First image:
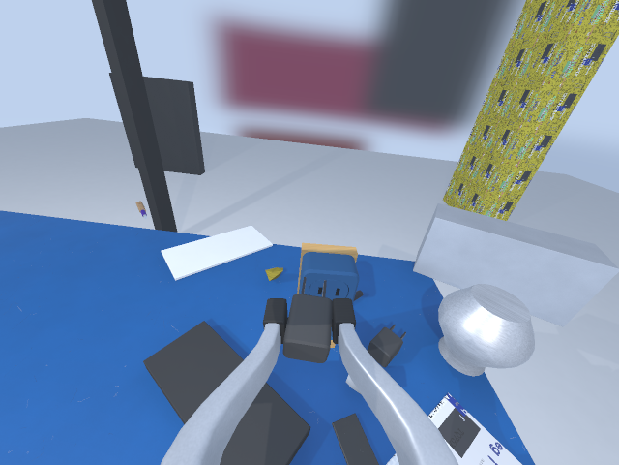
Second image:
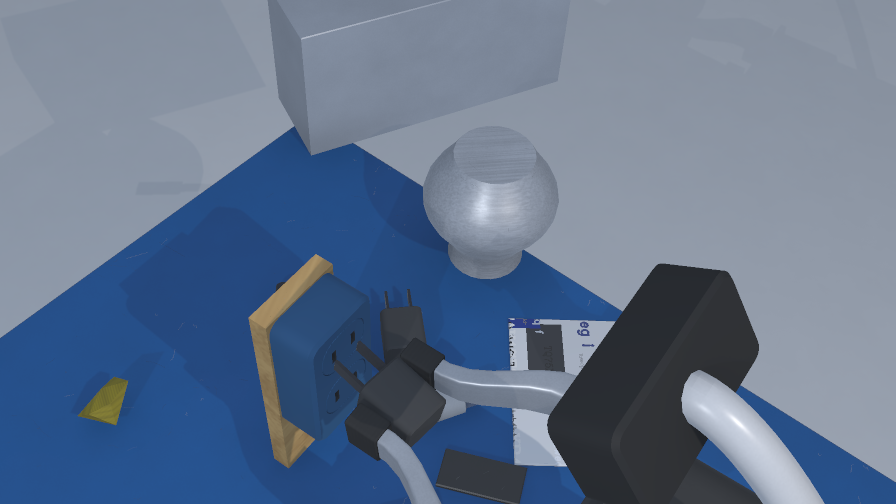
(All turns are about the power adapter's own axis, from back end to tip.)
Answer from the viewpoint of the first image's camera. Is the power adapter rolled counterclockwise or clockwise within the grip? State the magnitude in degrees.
5 degrees clockwise
